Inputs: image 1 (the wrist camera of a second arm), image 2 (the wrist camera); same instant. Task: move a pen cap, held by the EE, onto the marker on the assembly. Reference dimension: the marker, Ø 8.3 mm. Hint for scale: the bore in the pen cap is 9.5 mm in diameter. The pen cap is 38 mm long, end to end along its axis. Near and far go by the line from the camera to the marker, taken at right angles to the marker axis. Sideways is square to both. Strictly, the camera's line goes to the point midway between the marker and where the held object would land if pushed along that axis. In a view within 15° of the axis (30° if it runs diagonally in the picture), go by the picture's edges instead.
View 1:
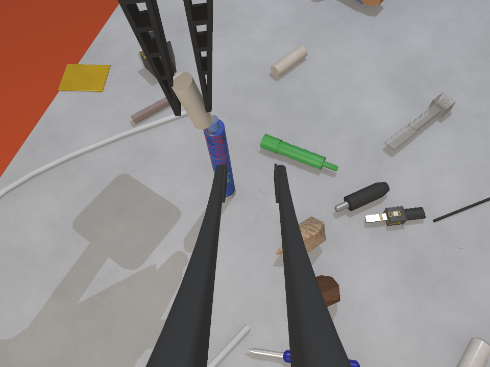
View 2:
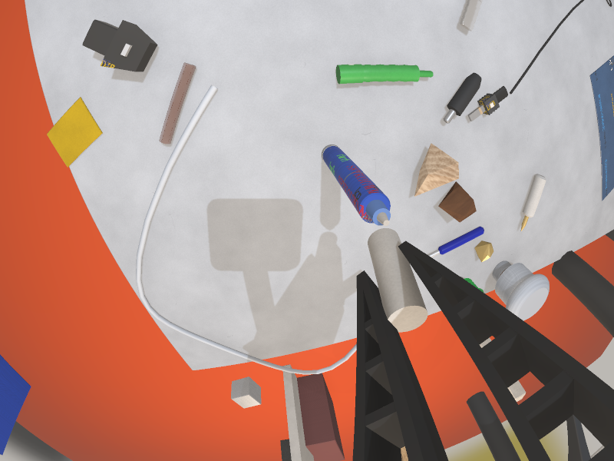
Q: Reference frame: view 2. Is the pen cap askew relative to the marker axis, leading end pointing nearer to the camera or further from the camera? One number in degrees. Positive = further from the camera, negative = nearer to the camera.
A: -0.6
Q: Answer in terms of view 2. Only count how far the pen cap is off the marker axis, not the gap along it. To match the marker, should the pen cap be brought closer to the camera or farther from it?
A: Closer
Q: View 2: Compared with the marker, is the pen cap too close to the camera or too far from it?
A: Too far
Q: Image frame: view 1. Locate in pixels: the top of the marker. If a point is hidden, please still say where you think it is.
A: (211, 114)
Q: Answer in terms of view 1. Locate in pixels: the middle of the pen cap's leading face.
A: (203, 121)
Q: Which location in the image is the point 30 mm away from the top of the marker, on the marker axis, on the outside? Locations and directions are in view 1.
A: (204, 81)
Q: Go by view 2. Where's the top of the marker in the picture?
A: (386, 223)
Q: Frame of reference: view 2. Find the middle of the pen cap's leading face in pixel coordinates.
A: (383, 241)
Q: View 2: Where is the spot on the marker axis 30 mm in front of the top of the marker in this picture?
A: (420, 269)
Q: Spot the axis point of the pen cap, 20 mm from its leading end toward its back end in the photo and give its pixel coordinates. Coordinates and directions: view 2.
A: (394, 277)
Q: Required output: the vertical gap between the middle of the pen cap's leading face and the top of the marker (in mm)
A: 1
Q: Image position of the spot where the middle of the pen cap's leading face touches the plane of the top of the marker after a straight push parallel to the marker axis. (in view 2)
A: (382, 239)
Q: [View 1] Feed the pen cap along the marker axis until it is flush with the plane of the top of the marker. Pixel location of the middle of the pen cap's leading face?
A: (203, 122)
